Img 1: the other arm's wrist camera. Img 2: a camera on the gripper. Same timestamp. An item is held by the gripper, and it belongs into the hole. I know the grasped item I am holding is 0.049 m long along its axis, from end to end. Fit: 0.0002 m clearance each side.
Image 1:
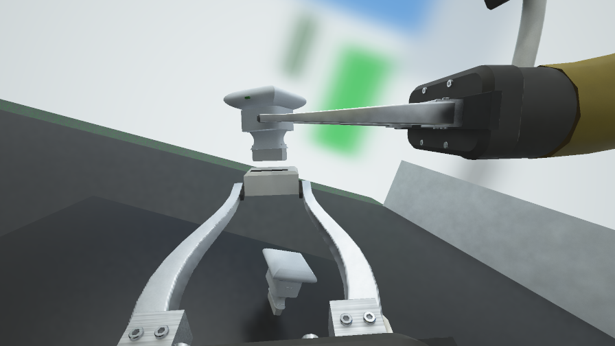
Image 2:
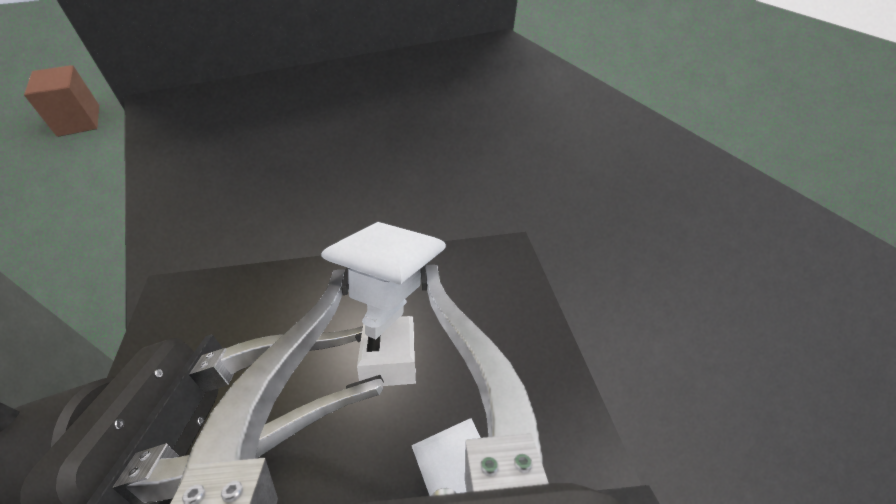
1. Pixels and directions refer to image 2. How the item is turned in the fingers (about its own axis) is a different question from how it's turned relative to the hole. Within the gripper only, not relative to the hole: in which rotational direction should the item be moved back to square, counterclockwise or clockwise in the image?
Counterclockwise
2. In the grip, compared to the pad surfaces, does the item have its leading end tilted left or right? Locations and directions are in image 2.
Left
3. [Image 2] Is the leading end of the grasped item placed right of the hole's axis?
Yes
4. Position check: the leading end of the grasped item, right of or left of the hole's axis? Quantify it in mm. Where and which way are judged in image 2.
5.8 mm right
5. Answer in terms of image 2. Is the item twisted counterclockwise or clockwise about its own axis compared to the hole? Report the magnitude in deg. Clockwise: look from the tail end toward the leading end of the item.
31 degrees clockwise
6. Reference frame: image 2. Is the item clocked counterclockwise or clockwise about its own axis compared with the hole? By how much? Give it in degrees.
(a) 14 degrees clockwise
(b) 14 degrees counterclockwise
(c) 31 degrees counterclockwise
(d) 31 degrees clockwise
d
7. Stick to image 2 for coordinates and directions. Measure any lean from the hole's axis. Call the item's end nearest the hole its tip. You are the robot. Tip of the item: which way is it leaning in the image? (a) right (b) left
b
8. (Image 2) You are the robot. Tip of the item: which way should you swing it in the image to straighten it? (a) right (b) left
a
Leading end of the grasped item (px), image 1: (269, 160)
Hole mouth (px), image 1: (269, 170)
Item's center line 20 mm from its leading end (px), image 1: (268, 132)
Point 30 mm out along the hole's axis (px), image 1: (267, 127)
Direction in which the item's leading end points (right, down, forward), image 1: [0.04, 1.00, 0.07]
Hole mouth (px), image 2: (374, 334)
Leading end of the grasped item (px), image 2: (385, 324)
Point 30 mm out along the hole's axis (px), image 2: (369, 285)
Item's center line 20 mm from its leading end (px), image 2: (385, 291)
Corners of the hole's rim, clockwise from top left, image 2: (370, 320), (382, 319), (379, 351), (366, 352)
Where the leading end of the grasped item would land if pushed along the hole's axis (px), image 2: (385, 334)
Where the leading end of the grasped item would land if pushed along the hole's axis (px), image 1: (269, 169)
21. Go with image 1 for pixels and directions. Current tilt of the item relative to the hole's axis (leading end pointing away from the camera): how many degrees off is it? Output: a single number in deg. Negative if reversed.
-5
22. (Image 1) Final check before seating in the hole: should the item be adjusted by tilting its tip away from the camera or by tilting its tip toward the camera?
It should be adjusted by tilting its tip 5° away from the camera.
